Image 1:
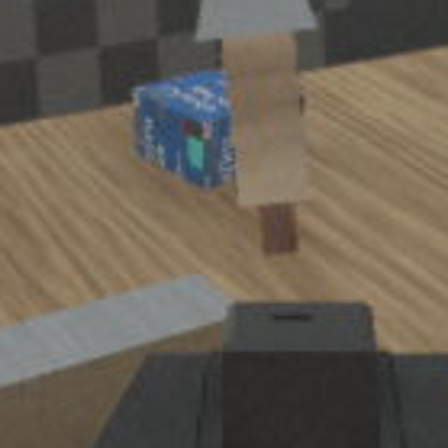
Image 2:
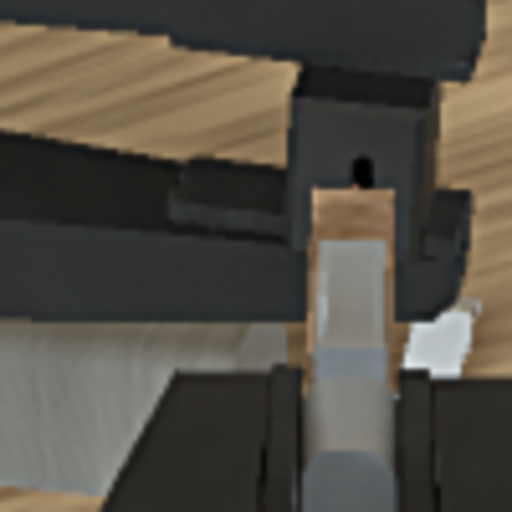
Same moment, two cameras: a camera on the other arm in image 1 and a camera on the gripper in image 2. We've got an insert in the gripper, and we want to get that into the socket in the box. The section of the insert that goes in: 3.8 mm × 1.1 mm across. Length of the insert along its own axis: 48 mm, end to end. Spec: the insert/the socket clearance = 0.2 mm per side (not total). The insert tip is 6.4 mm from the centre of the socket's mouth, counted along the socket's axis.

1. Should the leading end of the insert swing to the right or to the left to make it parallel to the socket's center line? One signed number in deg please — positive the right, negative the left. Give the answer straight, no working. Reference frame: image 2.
5

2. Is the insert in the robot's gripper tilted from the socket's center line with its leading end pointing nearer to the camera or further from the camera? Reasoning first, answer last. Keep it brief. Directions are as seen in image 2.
Leading end at (353, 205)
30 mm back along its center line: (350, 372)
If it were straight, that would be at (295, 411)
The difference has a component of 50.1 px nearer to the camera
At about 12.79 px/mm, that's 50.1 / 12.79 = 3.9 mm
Its back end leans asin(3.9 / 30) = 7° that way, so its leading end points further from the camera
=> Further

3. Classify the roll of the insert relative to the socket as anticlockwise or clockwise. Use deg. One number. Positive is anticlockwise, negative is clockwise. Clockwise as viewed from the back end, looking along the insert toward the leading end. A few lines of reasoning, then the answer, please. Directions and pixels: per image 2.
Across its leading end, its midline runs from (346, 205) to (359, 205)
Matched to the socket, that would run from (346, 205) to (359, 206)
So it's rolled about 2° anticlockwise
=> 2

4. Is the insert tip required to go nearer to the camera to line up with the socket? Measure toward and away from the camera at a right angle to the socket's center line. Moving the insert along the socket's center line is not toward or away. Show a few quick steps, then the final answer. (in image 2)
Image 2: leading end at (353, 205), socket at (361, 180)
Image 1: leading end at (281, 253), socket at (292, 316)
Let g be the gap along the axis, d the offset away from image 2's camera, and s the offset to the right in image 2
s ≈ -0.1 mm
In image 2 it looks 2.1 mm out along the axis: 0.47 g + 0.88 d = 2.1
In image 1 it looks 6.0 mm out along the axis: 0.93 g - 0.07 d + 0.35 s = 6.0
Solving: g = 6.4 mm, d = -1.0 mm
=> No
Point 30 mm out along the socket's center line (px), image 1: (292, 9)
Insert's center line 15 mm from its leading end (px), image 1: (264, 97)
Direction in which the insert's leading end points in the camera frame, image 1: [0.11, 0.99, 0.06]
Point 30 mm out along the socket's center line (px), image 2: (307, 375)
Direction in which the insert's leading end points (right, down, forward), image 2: [0.04, -0.23, 0.97]
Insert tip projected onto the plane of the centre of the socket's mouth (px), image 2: (363, 169)
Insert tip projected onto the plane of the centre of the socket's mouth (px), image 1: (281, 316)
